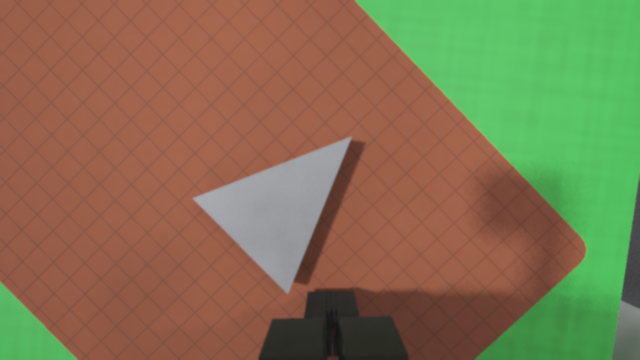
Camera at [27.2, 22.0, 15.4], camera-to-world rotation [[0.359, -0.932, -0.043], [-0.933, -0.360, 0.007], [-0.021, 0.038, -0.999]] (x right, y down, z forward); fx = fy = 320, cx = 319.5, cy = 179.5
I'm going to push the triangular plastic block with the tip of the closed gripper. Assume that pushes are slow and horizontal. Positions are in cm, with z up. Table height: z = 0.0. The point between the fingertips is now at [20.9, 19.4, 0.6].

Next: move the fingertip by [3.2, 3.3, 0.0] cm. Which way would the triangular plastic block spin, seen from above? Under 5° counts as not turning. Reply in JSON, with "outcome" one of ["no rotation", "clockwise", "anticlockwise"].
{"outcome": "clockwise"}
